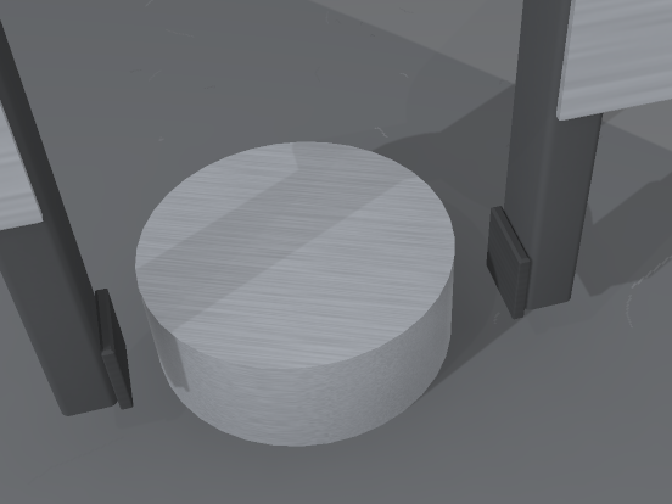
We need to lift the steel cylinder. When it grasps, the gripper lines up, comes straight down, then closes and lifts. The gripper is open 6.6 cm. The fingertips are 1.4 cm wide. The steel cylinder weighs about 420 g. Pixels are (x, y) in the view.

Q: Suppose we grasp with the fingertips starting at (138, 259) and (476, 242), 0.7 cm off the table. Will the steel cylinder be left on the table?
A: No.
